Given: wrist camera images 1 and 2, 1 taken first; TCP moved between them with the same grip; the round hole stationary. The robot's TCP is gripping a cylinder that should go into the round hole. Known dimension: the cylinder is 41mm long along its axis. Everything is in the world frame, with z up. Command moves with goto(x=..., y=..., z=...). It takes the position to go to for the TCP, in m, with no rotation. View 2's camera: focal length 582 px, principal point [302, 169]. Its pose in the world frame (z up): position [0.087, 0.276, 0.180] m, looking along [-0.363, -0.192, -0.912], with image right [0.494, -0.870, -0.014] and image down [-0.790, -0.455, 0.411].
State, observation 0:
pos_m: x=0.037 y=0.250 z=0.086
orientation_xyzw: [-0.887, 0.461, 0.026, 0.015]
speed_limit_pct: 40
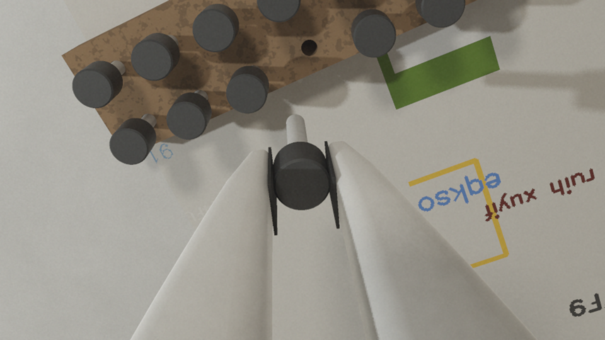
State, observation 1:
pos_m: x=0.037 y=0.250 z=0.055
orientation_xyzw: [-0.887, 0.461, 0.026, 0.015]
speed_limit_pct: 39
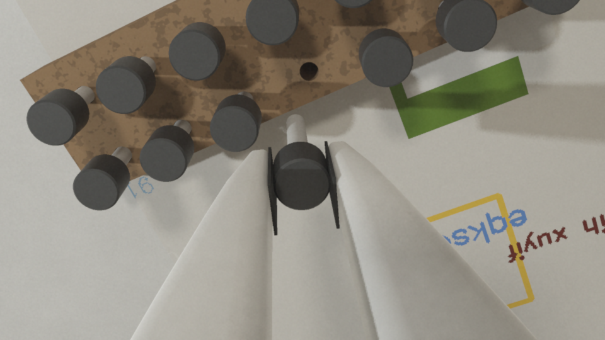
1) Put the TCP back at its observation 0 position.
goto(x=0.037, y=0.250, z=0.086)

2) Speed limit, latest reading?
39%

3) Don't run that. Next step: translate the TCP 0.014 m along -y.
goto(x=0.037, y=0.236, z=0.055)
